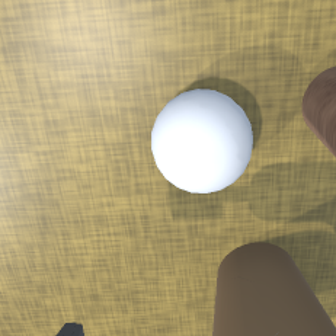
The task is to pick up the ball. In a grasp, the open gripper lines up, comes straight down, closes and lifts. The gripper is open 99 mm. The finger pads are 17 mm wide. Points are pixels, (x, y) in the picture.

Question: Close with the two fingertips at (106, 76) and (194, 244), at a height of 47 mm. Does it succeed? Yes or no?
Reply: No
